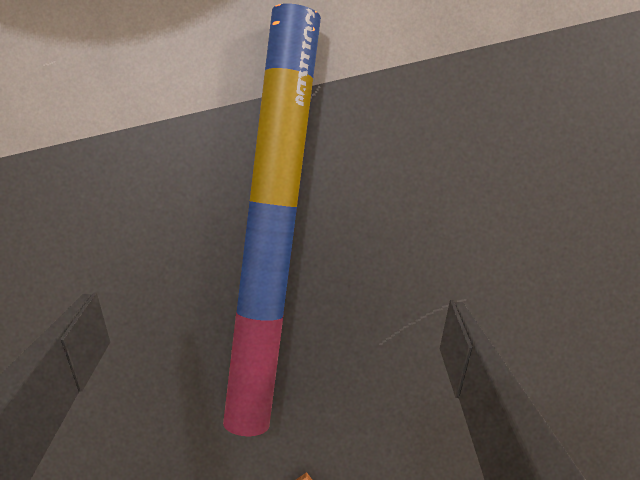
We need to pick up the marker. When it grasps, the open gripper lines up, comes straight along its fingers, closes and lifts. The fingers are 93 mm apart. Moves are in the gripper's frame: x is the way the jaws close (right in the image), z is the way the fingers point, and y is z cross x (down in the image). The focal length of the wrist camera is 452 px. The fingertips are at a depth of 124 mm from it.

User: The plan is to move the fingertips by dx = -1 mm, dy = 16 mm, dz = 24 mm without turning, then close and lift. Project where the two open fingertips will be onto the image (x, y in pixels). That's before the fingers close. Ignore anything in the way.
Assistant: (140, 309) and (416, 314)

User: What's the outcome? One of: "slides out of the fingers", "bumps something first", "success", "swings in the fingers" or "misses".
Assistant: success

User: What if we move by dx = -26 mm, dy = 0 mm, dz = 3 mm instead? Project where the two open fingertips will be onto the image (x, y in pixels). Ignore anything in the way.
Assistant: (16, 308) and (350, 315)

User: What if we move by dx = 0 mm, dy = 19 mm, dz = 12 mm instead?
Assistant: (132, 340) and (425, 346)

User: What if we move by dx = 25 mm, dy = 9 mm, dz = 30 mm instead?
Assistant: (220, 282) and (491, 288)
